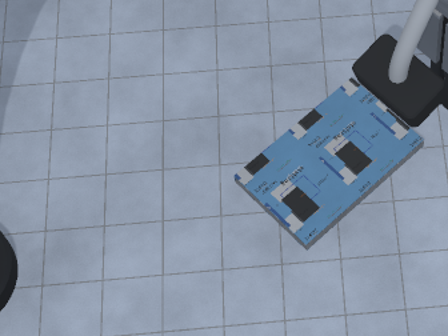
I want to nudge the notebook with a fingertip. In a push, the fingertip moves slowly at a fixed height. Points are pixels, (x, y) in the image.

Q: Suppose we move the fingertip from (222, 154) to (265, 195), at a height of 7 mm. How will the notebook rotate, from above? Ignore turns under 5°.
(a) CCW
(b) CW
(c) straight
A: a
